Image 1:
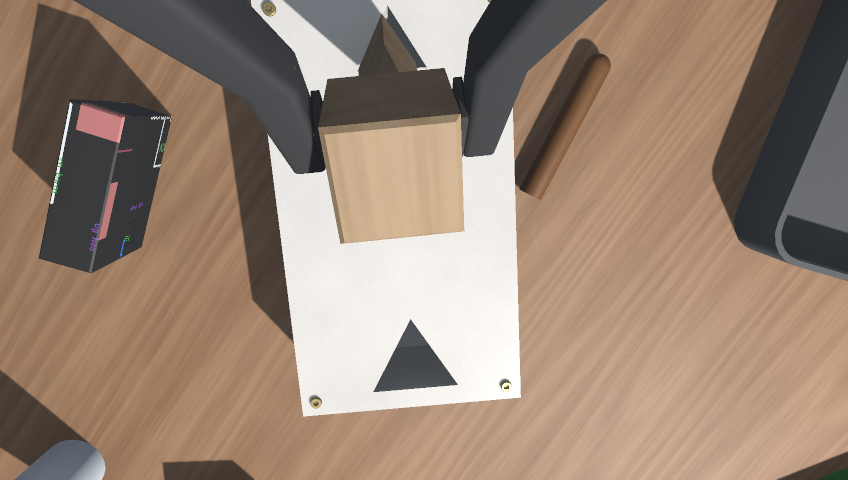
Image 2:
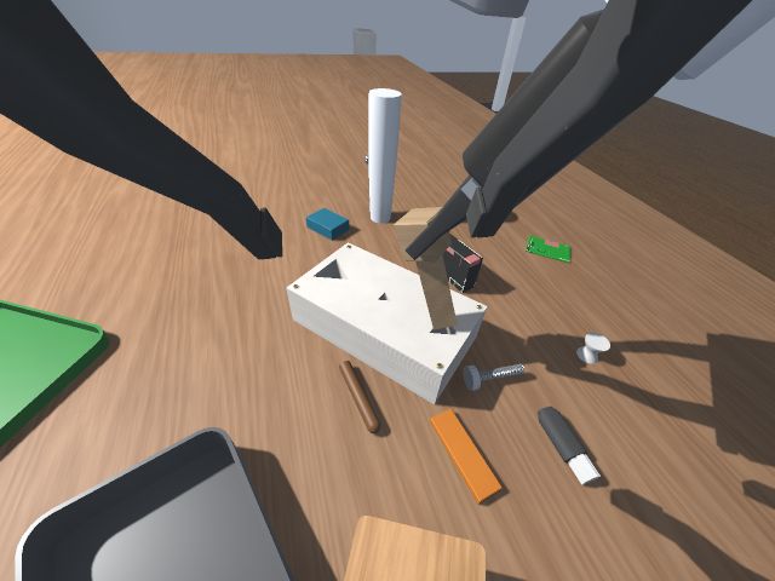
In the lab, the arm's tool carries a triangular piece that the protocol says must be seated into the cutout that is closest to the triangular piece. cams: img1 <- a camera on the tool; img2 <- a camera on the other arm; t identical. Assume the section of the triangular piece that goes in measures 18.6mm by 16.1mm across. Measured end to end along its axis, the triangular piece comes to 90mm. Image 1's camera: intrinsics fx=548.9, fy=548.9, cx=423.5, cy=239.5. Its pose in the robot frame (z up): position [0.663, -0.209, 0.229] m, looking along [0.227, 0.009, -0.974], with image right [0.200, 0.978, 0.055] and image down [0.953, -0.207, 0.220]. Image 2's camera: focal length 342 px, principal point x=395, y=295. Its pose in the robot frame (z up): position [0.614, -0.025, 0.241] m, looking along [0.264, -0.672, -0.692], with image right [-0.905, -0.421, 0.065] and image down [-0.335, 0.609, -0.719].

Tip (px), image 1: x=385, y=48
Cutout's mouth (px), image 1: x=390, y=48
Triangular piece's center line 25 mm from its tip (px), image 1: x=387, y=73
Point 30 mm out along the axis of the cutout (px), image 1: x=390, y=34
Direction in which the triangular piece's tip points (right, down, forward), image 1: [-0.08, -0.57, 0.82]
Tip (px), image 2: x=445, y=323
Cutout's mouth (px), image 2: x=443, y=327
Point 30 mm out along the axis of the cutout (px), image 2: x=450, y=300
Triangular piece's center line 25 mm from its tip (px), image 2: x=438, y=297
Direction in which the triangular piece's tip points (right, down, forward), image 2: [0.26, 0.82, 0.51]
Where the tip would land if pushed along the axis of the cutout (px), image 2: x=444, y=326
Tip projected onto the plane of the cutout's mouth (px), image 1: x=385, y=49
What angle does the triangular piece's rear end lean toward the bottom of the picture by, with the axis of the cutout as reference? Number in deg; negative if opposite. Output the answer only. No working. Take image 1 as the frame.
22.1
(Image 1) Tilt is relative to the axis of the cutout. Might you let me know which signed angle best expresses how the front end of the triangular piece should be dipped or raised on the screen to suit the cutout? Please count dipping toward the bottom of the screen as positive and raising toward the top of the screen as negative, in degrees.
+22.1°
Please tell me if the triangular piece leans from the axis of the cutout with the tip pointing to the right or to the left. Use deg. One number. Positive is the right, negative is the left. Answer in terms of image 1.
-1.7
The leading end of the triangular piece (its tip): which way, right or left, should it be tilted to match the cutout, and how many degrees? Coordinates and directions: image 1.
Right, 1.7°
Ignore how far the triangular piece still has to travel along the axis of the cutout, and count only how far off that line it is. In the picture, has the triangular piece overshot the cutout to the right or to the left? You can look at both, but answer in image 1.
It has overshot to the left.
